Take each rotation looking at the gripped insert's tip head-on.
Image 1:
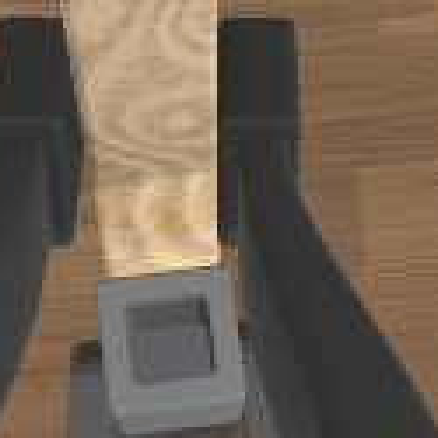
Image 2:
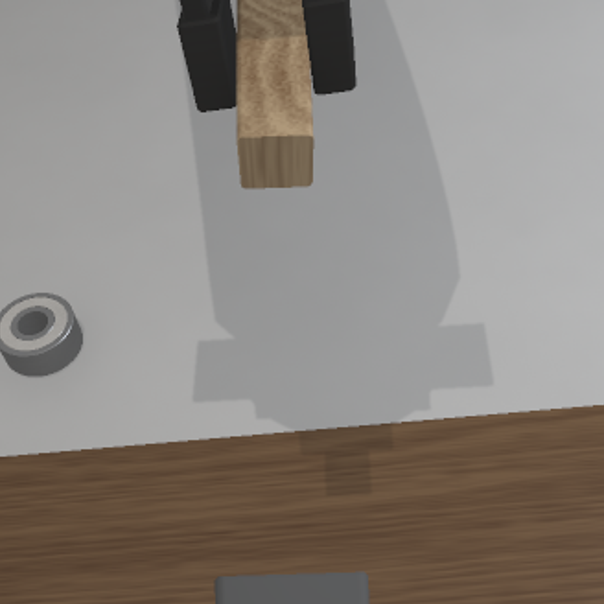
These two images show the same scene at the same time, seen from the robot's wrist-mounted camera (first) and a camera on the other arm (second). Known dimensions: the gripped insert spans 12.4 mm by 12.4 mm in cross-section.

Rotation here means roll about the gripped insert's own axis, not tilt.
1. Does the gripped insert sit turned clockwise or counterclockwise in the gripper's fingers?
Clockwise
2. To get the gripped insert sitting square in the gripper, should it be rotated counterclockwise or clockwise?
Counterclockwise
